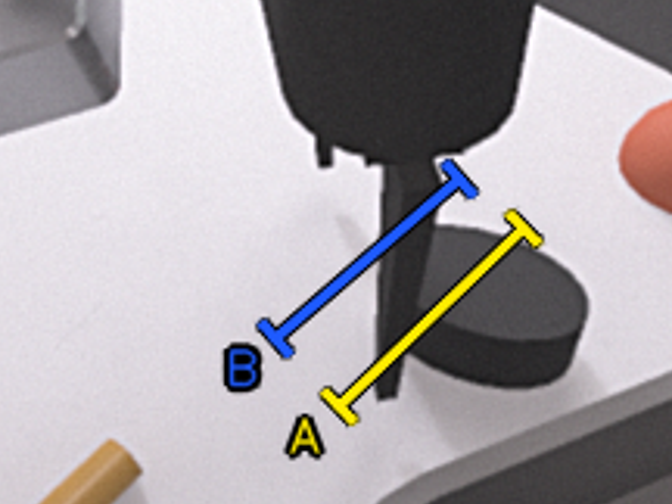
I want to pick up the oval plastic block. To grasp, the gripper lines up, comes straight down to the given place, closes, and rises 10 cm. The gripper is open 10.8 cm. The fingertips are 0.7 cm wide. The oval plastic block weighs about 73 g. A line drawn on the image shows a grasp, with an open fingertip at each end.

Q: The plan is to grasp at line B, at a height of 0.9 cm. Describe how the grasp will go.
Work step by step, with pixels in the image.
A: Open fingertips: (275, 338) and (459, 179)
Way in: clear.
Between the pads: nothing. They close 0.8 cm to the side of it.
Answer: The fingers miss it, and close on air.
